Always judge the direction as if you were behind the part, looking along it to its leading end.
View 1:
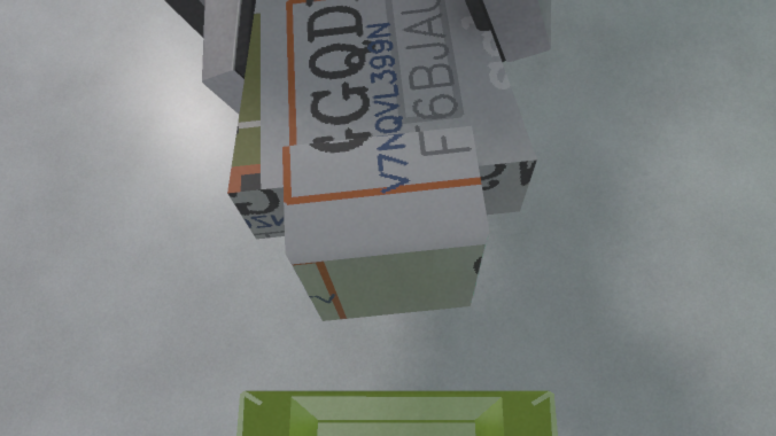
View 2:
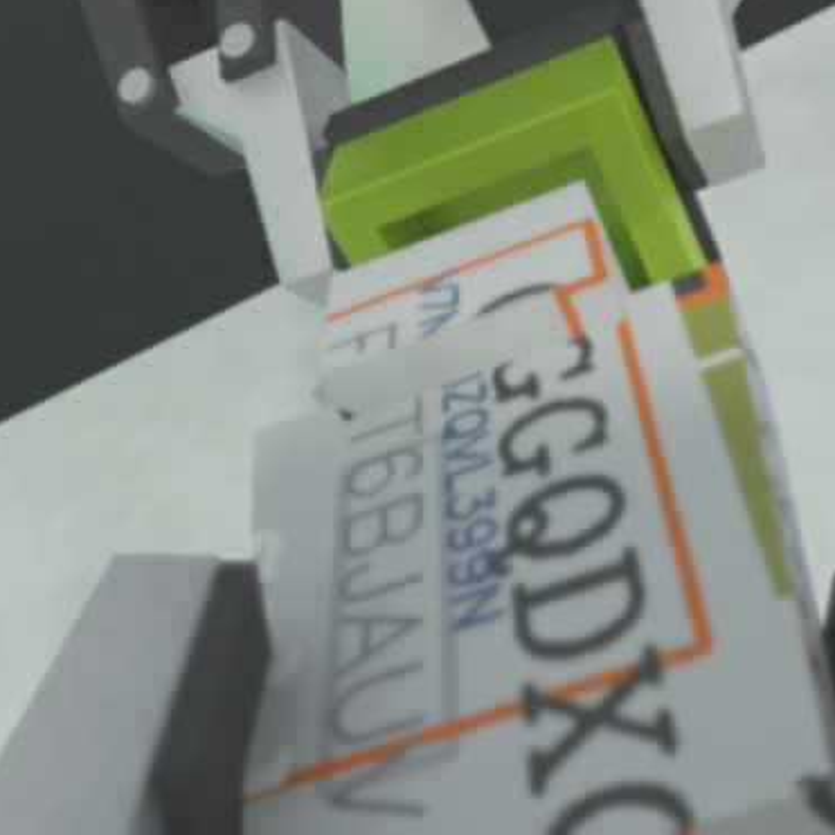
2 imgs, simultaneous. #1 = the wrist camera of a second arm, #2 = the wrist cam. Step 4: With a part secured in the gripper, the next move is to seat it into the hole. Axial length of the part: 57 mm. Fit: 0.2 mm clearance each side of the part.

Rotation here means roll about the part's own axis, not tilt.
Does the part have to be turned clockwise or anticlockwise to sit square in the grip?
Clockwise
